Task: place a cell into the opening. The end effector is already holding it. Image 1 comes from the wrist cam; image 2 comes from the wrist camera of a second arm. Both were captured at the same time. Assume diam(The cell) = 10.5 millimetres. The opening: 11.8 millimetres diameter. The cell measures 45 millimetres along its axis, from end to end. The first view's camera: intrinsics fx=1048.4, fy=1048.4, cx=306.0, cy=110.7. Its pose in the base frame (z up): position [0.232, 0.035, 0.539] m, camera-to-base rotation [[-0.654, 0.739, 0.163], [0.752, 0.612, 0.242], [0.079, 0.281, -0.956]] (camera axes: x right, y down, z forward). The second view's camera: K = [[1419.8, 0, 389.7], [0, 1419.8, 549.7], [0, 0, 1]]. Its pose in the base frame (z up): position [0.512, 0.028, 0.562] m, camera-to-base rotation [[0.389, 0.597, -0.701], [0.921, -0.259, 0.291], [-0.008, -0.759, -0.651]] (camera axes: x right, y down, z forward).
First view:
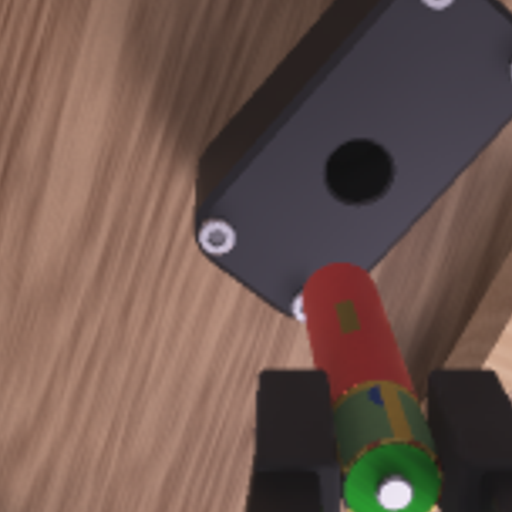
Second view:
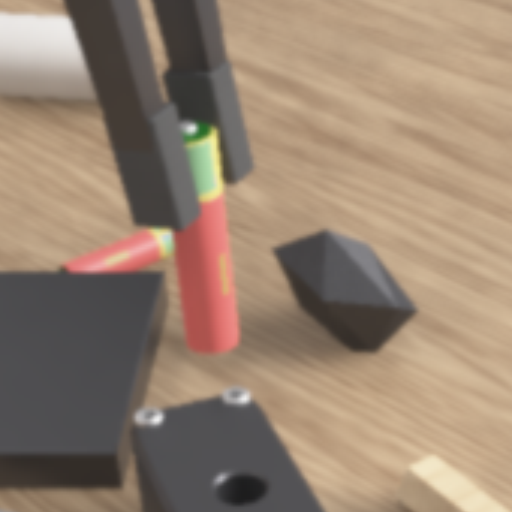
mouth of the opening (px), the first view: [359, 172]
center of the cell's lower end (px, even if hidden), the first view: [339, 296]
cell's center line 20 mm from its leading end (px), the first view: [359, 367]
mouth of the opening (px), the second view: [240, 487]
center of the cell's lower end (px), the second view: [212, 341]
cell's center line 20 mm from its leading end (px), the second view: [201, 251]
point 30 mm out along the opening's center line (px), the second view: [229, 376]
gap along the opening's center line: 44.0 mm
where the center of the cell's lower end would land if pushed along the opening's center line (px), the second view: [230, 511]
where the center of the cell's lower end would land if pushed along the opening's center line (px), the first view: [312, 185]
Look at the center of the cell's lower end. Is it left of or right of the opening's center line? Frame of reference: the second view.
left
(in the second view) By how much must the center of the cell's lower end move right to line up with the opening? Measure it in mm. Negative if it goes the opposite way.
2.8
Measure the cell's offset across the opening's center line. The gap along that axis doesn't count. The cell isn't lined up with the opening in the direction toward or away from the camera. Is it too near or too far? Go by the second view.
Too near
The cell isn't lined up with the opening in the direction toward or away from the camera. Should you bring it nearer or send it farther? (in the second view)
Farther
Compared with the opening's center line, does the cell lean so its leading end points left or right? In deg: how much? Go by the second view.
1° right
